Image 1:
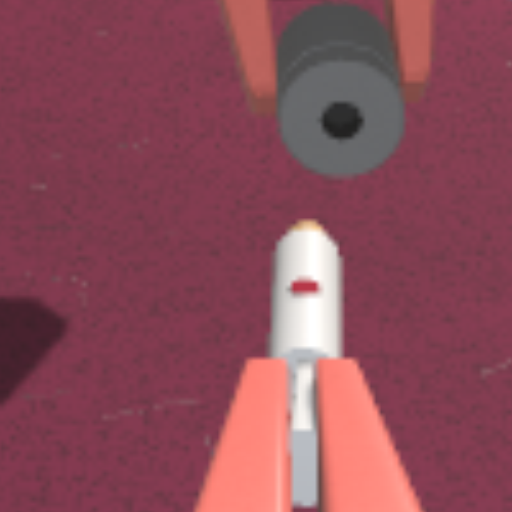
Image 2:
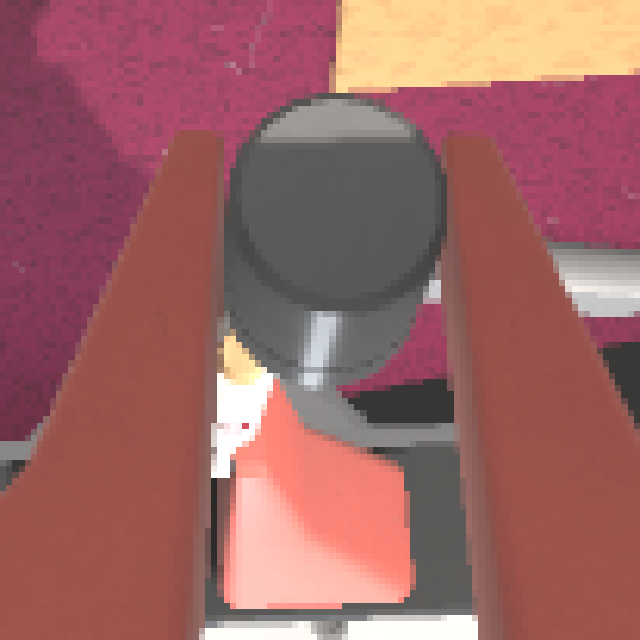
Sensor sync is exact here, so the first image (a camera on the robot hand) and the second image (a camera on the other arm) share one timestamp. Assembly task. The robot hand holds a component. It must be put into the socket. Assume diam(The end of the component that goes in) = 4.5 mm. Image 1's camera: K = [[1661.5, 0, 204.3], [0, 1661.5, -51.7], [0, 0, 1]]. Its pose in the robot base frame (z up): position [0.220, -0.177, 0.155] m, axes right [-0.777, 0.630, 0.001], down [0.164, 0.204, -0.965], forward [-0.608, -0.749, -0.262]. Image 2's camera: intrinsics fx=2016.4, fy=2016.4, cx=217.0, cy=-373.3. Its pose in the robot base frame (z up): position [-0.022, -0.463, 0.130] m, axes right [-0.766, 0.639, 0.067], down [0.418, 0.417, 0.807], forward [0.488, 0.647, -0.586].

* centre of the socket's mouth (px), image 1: (341, 120)
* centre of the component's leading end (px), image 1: (307, 238)
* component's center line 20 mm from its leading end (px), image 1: (305, 331)
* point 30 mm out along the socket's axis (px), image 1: (354, 227)
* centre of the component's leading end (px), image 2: (244, 350)
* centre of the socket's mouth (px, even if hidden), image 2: (319, 285)
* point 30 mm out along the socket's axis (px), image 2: (299, 371)
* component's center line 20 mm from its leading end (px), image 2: (231, 395)
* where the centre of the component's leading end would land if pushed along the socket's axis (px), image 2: (255, 265)
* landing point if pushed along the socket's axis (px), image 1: (301, 134)

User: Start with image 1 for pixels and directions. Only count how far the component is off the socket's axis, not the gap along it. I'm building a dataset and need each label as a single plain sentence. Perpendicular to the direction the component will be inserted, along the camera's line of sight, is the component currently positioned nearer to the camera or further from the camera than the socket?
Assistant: It is positioned further from the camera.

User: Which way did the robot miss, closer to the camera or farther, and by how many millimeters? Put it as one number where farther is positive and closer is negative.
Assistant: +1.5 mm

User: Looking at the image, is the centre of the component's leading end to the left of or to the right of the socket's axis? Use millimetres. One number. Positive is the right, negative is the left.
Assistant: -5.5

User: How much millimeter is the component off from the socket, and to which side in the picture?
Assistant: 5.5 mm to the left

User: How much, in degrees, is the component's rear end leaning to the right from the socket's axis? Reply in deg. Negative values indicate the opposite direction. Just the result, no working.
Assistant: -2

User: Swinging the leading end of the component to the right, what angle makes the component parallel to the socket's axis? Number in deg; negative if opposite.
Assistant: -2

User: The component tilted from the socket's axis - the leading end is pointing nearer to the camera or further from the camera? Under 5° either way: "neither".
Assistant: neither
